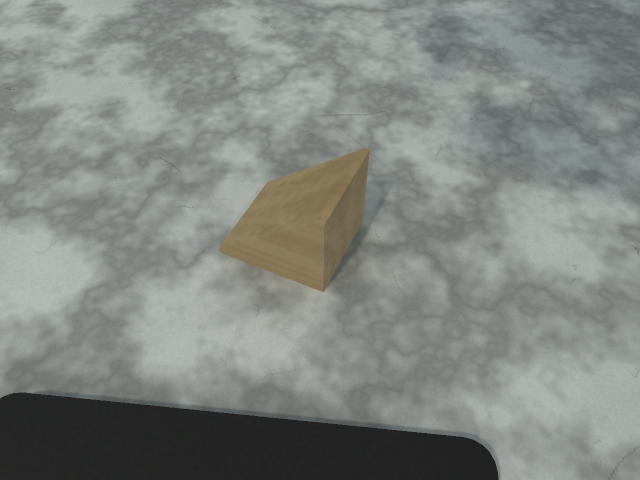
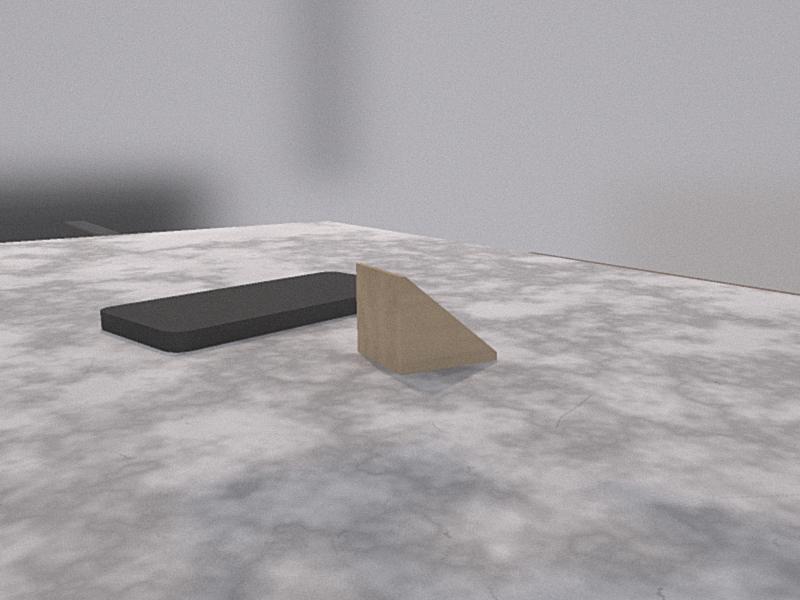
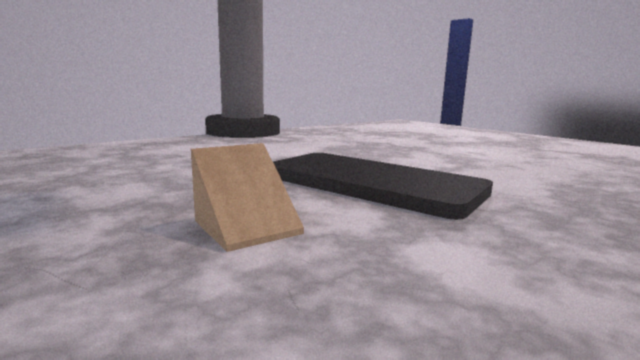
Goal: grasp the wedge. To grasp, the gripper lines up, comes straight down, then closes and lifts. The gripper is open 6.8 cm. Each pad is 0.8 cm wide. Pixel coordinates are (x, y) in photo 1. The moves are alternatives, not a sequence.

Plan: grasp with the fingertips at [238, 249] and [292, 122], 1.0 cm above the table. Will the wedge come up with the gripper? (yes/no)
no

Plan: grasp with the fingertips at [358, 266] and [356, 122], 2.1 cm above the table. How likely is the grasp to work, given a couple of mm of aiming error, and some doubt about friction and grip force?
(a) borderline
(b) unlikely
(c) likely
b
